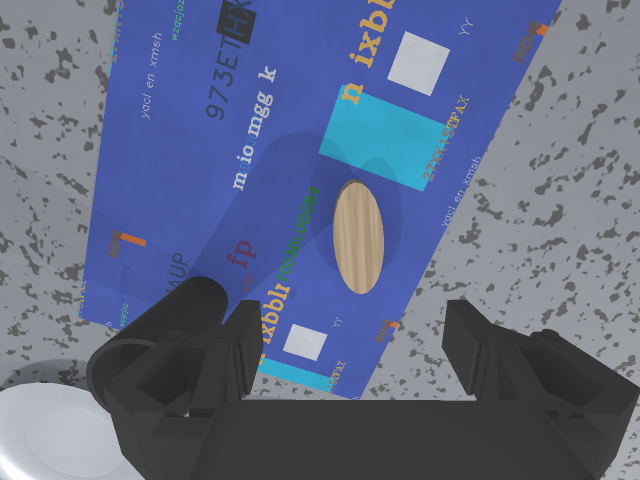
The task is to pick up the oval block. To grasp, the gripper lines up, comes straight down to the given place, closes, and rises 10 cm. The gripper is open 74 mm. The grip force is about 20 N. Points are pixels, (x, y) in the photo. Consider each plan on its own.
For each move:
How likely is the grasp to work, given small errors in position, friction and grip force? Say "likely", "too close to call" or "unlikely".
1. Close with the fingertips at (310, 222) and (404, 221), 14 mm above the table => too close to call
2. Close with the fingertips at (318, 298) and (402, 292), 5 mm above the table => unlikely
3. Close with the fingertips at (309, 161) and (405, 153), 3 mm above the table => unlikely
